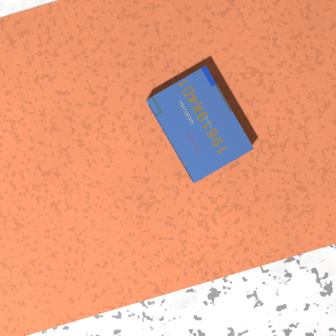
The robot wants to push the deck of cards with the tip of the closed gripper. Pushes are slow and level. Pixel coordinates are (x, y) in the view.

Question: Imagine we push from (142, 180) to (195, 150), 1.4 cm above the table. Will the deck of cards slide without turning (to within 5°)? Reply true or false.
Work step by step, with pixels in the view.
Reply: In the view, it goes mostly right.
The center of mass is at (199, 124).
The push's line passes below the center of mass.
Pushing right, below the center of mass, turns it counterclockwise.
Answer: false
